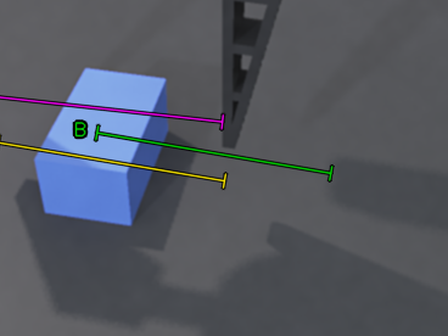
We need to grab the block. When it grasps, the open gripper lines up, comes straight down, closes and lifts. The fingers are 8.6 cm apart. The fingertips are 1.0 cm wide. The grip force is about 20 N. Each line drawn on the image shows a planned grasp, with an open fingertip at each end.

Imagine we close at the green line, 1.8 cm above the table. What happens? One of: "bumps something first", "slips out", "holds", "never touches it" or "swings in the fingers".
bumps something first
